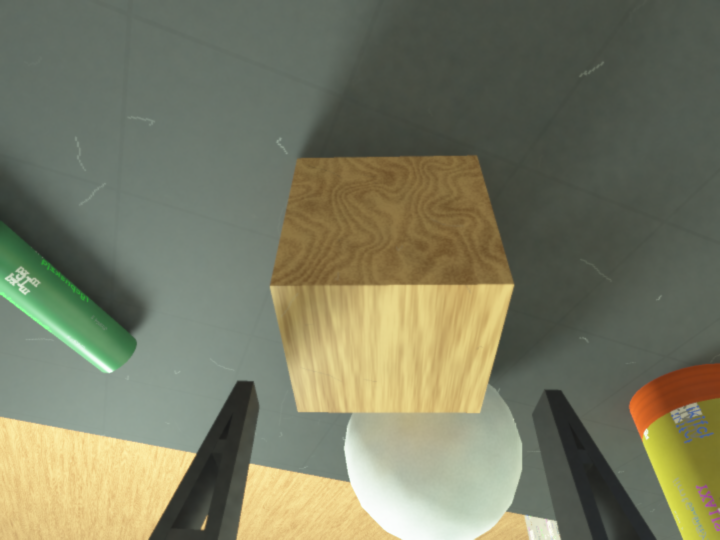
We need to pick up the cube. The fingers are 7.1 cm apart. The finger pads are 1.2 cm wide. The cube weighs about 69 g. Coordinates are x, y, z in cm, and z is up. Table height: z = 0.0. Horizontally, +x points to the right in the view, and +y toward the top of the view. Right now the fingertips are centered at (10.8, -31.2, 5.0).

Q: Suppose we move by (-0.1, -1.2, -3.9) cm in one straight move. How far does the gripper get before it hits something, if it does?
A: All the way

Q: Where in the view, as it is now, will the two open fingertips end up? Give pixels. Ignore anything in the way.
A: (278, 310) and (496, 316)

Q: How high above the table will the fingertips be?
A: 1.1 cm

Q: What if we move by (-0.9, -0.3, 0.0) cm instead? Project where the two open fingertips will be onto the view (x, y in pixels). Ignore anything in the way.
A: (222, 399) and (498, 407)

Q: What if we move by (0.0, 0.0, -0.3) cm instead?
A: (258, 384) and (535, 392)
